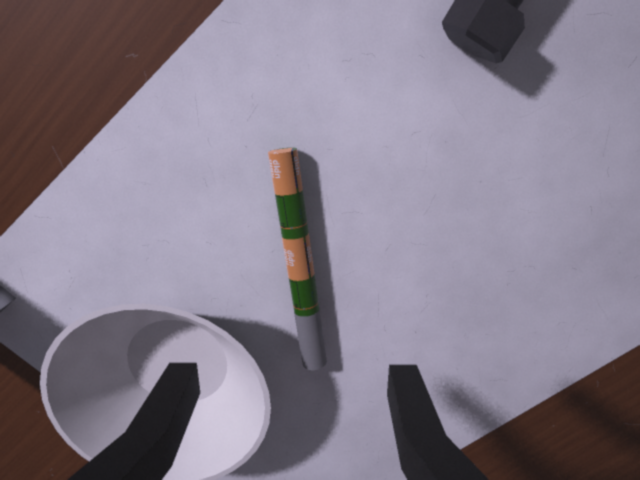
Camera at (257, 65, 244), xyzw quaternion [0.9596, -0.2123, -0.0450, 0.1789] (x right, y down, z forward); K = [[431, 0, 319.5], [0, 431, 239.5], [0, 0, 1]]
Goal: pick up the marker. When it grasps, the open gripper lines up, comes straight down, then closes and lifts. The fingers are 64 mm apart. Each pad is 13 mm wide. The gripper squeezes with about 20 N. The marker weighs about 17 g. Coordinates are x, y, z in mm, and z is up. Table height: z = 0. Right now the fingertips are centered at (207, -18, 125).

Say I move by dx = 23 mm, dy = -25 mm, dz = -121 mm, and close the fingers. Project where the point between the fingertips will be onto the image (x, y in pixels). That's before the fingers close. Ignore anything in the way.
(358, 264)

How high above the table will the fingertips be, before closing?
5 mm

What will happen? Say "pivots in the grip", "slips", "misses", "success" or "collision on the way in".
collision on the way in
